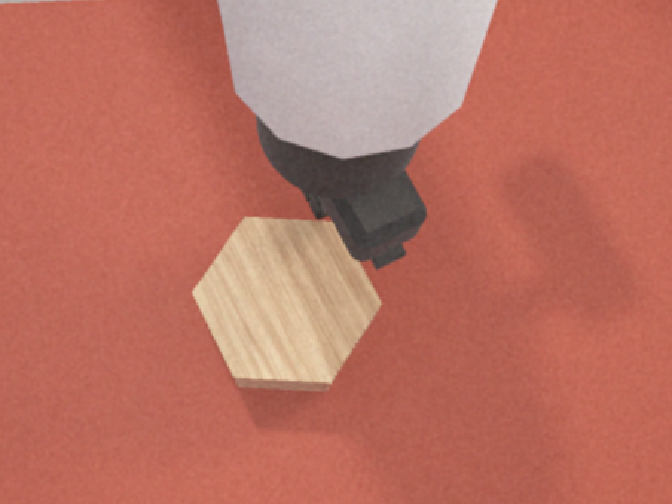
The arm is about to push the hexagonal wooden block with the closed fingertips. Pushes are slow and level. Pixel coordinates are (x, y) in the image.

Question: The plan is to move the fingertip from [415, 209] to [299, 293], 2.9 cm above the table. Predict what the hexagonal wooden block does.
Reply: It slides along with almost no turn.
